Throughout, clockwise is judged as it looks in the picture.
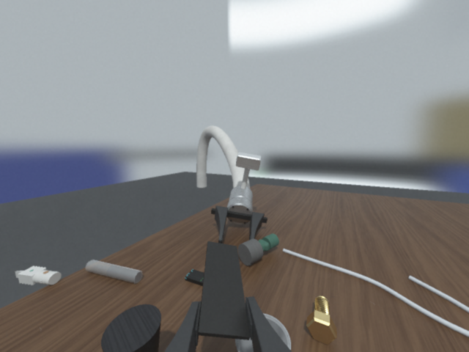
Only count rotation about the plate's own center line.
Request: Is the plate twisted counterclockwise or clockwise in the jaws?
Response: Clockwise
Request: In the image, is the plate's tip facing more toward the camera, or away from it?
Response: Away
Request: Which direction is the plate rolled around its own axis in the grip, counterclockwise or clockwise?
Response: Clockwise
